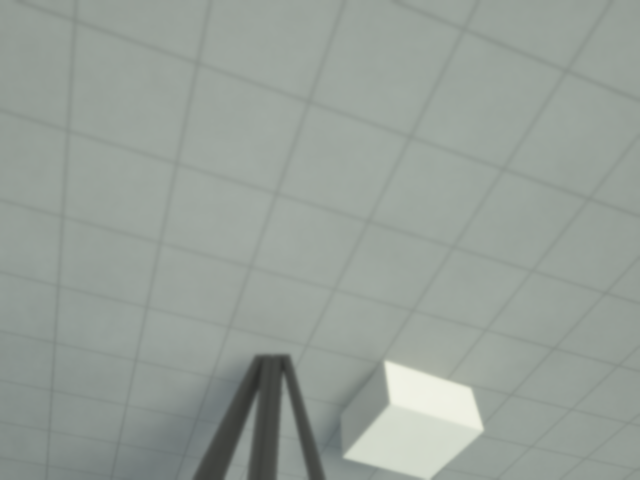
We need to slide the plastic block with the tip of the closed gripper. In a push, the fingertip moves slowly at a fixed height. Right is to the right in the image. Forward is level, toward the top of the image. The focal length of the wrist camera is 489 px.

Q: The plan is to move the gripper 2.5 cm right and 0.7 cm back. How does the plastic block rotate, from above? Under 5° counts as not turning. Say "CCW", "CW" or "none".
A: CW

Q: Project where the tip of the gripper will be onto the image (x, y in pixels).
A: (399, 386)

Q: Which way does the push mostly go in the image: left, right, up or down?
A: right

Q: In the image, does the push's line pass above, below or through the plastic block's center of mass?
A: Above it
